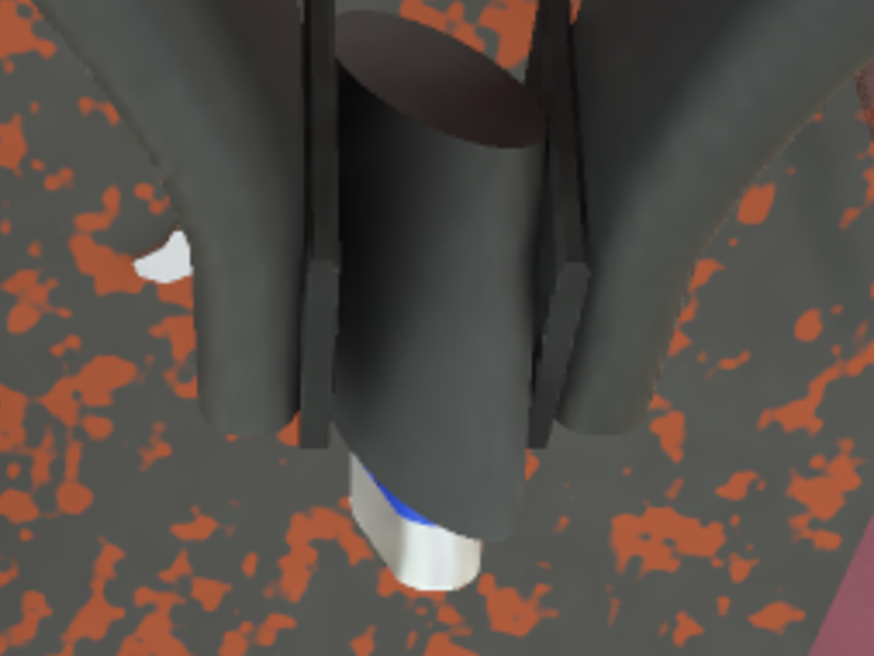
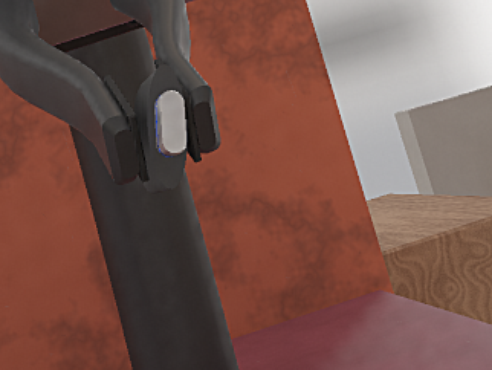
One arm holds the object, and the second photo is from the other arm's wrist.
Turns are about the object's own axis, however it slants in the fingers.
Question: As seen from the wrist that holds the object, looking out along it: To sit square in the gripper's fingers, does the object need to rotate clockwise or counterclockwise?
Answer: clockwise

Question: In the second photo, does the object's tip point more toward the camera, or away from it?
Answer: toward

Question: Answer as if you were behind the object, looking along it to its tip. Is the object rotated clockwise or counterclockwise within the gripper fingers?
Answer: counterclockwise

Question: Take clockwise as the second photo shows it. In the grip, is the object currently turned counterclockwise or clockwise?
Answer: clockwise

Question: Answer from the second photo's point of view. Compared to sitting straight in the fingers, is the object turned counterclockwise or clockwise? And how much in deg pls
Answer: 16° clockwise
